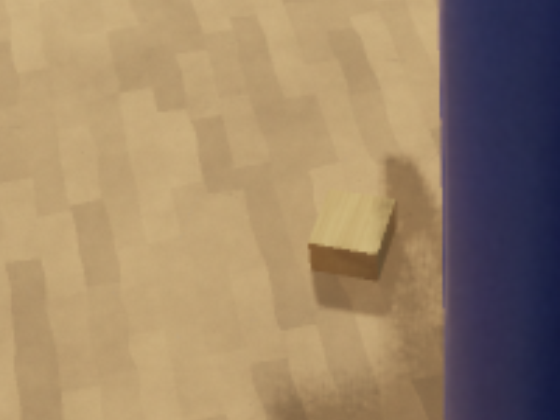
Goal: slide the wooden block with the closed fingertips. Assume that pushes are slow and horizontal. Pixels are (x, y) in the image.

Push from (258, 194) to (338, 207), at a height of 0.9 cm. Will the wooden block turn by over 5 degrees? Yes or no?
Yes
